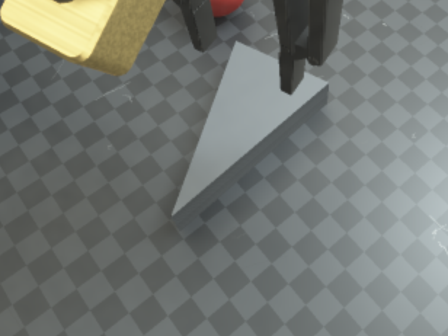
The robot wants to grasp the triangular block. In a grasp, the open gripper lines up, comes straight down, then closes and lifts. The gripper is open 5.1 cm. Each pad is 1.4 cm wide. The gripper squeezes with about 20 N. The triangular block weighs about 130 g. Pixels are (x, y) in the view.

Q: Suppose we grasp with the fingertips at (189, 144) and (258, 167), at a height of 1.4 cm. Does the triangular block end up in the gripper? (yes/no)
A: yes
